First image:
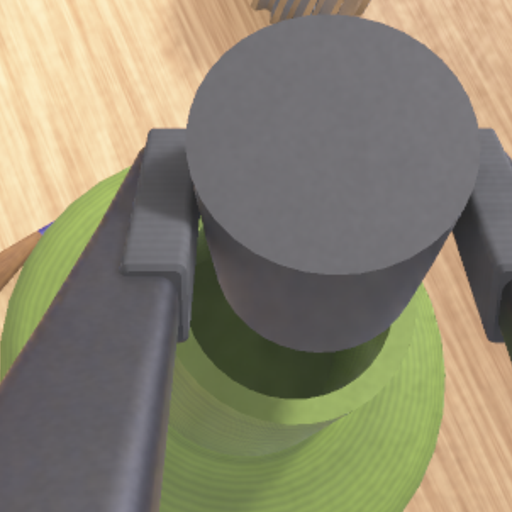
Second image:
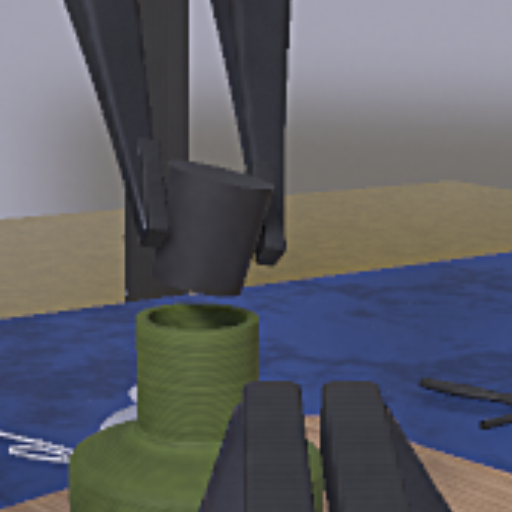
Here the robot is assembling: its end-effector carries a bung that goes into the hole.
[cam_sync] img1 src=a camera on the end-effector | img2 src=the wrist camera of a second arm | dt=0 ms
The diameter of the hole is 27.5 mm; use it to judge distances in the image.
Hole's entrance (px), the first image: (289, 289)
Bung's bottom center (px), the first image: (317, 253)
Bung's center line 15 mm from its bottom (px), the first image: (324, 199)
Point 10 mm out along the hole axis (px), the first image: (309, 267)
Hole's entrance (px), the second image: (197, 317)
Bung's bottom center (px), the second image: (196, 282)
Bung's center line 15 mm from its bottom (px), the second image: (209, 228)
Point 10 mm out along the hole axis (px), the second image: (198, 280)
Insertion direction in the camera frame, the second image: [-0.02, 0.94, 0.33]
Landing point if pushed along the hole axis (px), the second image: (196, 318)
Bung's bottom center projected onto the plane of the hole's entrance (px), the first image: (297, 276)

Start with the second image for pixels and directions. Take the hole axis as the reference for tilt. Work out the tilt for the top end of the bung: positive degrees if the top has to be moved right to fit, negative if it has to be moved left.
-12°

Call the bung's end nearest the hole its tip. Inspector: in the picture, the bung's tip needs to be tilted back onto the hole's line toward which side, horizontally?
Right

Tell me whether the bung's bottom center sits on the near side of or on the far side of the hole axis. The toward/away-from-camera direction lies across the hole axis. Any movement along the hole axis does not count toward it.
Near side

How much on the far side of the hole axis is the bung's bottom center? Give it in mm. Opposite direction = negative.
-2

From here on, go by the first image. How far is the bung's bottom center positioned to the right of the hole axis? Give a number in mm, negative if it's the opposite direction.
1

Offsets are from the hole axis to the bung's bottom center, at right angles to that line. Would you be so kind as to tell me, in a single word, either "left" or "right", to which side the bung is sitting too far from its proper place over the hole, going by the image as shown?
right
